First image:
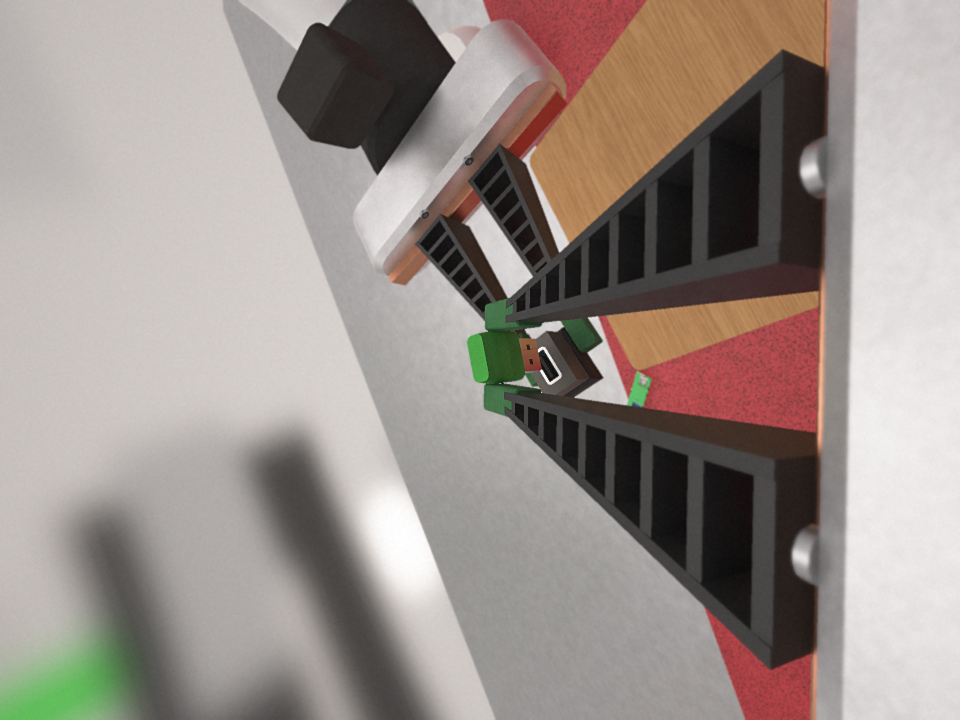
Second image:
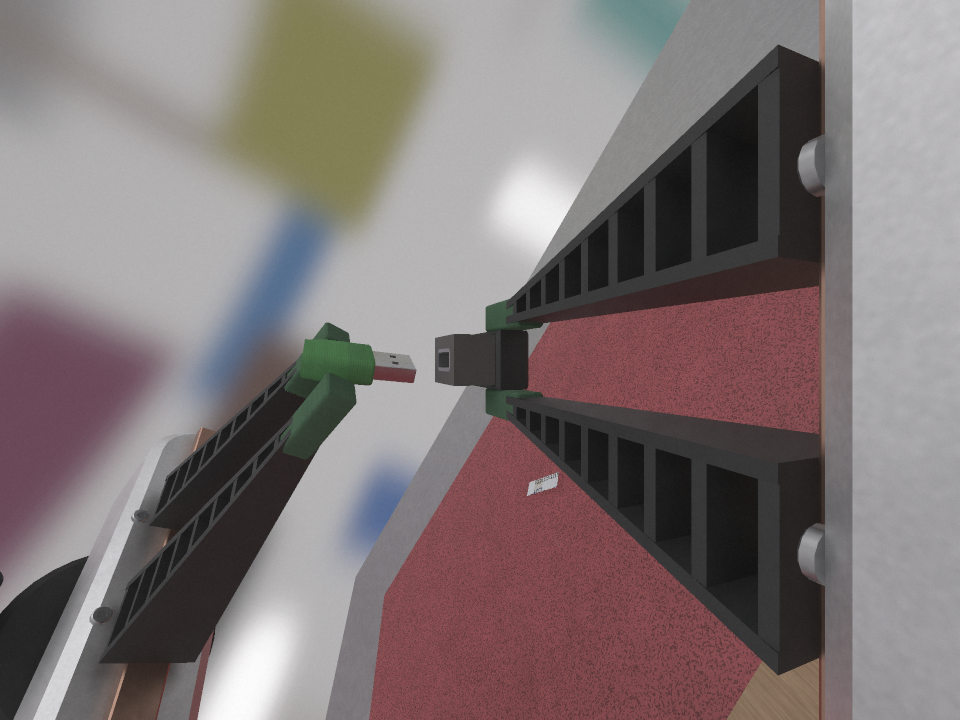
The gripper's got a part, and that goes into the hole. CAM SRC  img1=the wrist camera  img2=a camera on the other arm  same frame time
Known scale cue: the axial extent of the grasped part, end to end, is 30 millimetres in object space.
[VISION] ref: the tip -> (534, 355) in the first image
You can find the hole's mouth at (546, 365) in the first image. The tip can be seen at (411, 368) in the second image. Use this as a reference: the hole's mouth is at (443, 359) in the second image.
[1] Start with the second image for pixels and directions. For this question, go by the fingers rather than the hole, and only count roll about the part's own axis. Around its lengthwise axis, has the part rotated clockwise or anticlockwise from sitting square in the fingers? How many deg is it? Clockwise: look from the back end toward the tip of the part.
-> 13° anticlockwise
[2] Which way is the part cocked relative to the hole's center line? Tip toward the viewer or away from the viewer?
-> Away
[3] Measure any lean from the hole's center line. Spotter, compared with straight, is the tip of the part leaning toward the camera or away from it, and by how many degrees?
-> Away from the camera, 3°
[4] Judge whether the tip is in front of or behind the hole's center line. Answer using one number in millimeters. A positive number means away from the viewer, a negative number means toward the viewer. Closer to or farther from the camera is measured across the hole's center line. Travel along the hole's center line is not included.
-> -3
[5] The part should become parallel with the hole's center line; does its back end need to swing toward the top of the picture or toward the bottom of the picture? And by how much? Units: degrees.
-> 6° down
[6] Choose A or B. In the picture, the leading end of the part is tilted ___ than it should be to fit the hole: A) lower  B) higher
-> A
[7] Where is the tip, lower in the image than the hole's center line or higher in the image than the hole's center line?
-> Lower
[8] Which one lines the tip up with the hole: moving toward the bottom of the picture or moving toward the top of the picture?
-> Up
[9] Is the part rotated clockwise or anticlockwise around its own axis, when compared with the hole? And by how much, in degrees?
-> 21° clockwise
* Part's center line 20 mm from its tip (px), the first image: (499, 357)
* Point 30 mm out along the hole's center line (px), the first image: (504, 367)
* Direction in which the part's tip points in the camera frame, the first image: [0.68, -0.04, 0.73]
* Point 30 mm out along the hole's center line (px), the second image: (344, 359)
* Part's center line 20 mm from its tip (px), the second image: (342, 361)
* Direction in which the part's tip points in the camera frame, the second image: [0.92, 0.11, 0.39]
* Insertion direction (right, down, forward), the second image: [0.94, 0.00, 0.35]
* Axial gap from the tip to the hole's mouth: 11 mm
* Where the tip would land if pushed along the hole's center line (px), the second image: (446, 368)
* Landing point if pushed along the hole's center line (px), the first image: (547, 355)
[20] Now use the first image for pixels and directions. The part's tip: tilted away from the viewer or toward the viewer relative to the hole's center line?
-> Toward
